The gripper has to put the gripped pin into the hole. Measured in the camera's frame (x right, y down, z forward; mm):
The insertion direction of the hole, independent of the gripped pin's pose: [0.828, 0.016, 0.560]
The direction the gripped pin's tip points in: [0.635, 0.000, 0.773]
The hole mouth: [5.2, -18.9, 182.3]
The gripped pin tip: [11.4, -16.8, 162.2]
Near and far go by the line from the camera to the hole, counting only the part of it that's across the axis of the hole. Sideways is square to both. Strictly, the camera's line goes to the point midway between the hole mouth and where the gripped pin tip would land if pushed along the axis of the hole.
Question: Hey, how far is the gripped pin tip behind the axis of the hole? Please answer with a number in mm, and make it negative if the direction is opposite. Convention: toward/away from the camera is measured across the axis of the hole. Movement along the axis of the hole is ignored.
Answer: -20.2

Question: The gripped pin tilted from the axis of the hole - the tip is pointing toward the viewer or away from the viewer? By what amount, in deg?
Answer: away, 16°

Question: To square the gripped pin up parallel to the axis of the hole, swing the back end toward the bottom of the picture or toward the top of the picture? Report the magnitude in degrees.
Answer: down, 1°
